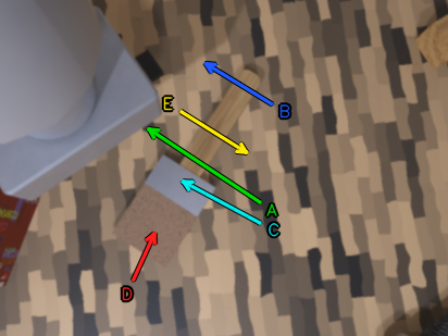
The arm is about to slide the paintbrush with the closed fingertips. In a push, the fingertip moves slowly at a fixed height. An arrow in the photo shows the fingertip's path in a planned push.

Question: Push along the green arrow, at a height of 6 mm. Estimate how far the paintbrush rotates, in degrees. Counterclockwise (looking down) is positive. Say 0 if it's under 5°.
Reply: 40

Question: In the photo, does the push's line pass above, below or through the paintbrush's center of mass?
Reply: Above it

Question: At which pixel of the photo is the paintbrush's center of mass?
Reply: [186, 177]

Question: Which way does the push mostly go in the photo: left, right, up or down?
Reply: left

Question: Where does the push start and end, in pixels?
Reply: From [260, 202] to [149, 129]
